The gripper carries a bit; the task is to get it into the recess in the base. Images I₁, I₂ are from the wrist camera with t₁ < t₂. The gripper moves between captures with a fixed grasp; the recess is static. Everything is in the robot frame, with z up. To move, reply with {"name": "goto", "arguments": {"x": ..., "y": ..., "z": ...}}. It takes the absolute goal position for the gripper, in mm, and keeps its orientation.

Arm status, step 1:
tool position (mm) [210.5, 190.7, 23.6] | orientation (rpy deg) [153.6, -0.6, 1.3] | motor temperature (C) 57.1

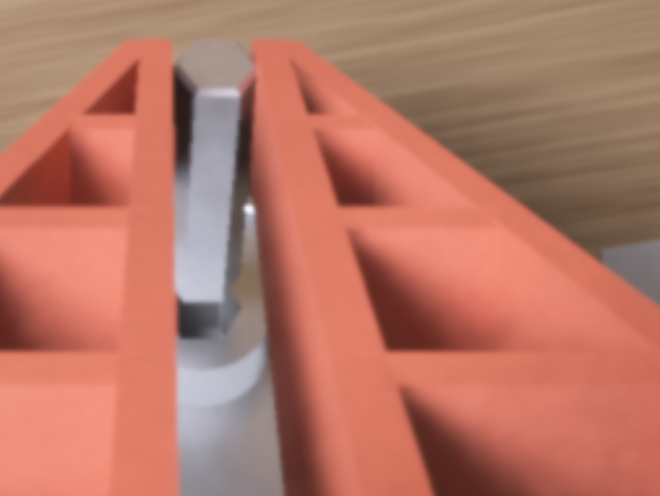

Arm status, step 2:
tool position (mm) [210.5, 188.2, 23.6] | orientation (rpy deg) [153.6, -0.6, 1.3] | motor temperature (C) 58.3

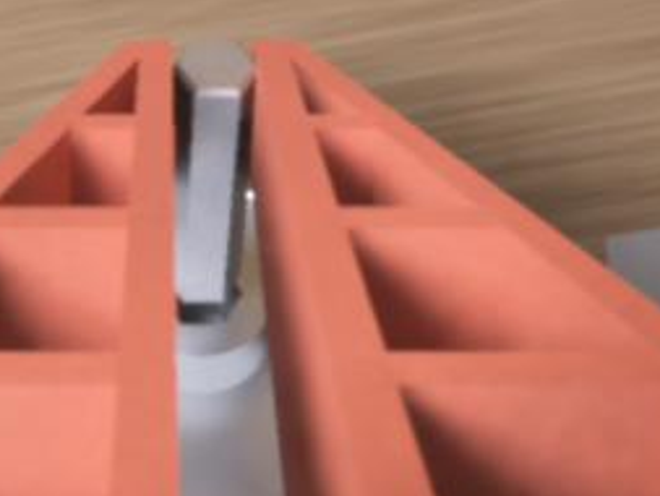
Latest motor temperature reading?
58.3 C

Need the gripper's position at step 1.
[210.5, 190.7, 23.6]
